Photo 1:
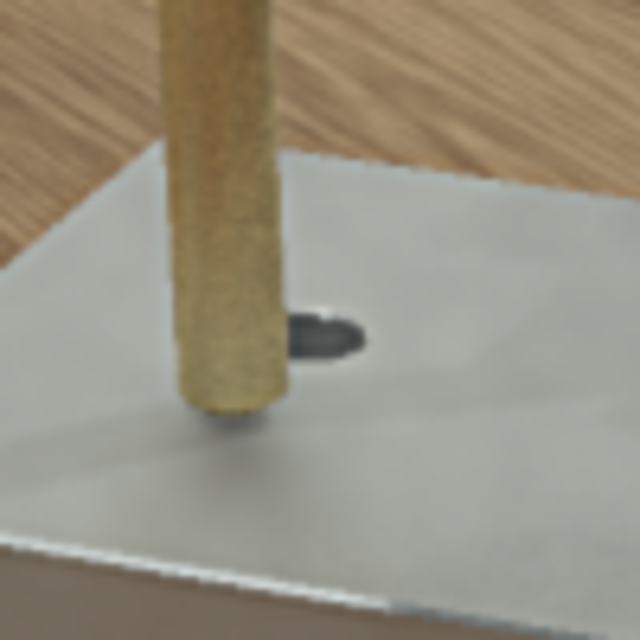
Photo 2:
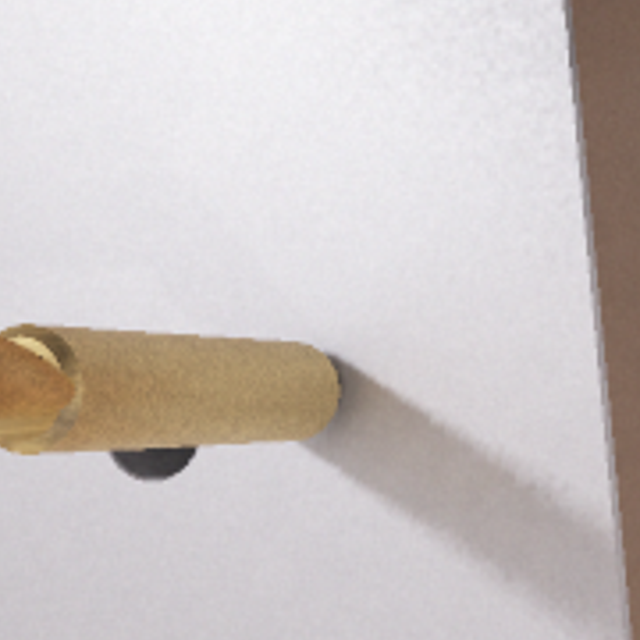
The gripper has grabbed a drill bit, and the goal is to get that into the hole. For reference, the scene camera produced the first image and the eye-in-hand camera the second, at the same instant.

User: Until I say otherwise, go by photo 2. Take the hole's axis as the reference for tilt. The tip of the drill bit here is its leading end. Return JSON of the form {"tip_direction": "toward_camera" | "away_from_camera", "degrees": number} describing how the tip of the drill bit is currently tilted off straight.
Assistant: {"tip_direction": "away_from_camera", "degrees": 5.3}

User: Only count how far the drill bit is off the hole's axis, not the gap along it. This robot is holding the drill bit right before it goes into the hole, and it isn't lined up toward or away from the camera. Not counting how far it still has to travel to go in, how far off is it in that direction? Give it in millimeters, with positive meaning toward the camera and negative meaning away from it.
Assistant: +16 mm

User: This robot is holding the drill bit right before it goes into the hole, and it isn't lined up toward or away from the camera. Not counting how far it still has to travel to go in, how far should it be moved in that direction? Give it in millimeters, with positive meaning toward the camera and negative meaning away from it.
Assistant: -16 mm

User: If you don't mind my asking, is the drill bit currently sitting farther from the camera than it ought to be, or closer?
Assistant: closer

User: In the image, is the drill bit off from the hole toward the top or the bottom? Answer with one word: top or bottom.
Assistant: top

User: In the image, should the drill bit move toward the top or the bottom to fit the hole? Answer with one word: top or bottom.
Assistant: bottom

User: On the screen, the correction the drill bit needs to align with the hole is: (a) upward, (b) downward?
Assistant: (b) downward
